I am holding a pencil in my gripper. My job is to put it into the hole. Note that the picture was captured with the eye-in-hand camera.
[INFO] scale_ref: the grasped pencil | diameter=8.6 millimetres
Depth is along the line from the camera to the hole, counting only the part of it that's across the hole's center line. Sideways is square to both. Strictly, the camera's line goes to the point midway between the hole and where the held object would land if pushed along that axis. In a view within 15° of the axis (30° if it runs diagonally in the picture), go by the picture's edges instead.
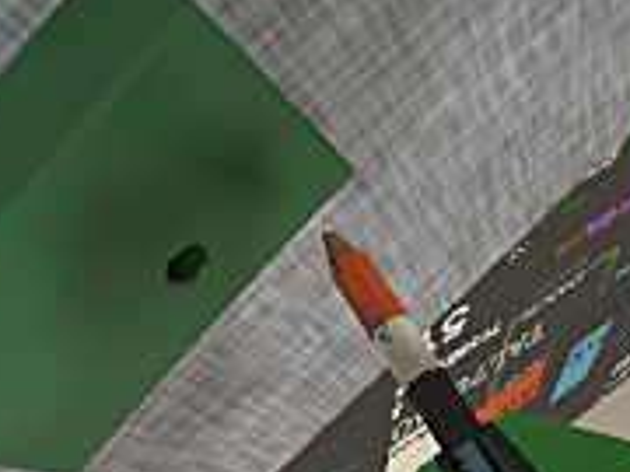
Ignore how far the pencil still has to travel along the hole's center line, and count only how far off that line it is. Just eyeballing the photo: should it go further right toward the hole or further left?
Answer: It should go further left.
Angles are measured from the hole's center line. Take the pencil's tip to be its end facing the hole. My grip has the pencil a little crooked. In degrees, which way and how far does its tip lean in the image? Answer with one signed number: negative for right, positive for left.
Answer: -10°
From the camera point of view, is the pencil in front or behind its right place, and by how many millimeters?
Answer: Behind, 16 mm
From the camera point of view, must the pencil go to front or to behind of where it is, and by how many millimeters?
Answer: To front, 16 mm
